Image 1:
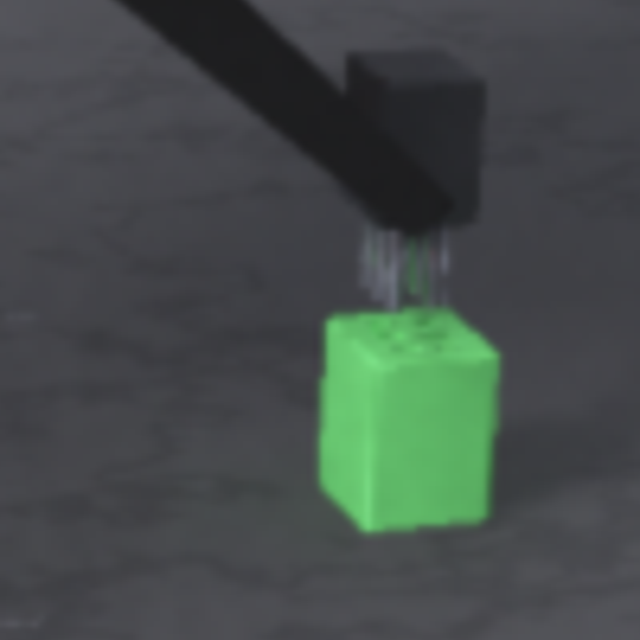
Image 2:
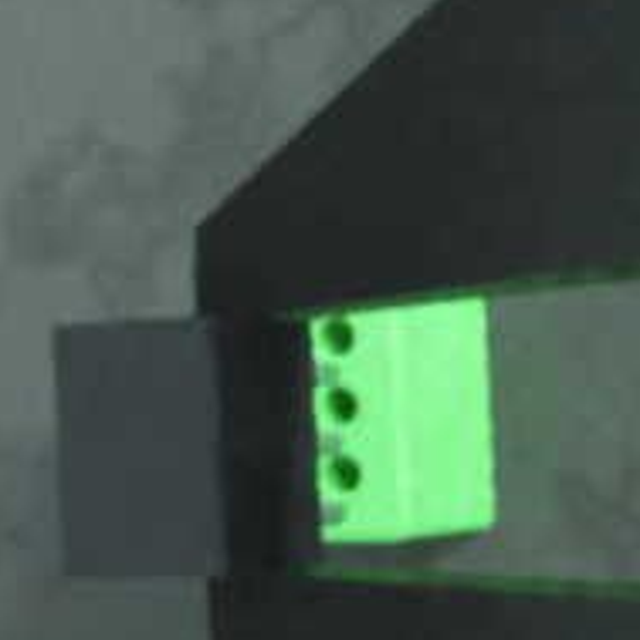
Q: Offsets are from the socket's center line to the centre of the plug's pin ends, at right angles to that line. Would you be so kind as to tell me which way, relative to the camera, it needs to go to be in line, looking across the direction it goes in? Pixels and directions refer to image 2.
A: Away from the camera

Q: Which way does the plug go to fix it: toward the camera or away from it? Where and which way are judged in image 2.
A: Away from the camera, 1 mm.

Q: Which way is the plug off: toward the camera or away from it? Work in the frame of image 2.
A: Toward the camera, 1 mm.

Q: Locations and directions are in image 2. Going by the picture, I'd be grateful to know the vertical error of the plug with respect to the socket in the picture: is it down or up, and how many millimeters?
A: Down, 2 mm

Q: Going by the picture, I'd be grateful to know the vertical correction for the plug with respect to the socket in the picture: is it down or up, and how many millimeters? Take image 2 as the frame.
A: Up, 2 mm

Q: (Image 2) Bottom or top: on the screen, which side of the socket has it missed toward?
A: bottom
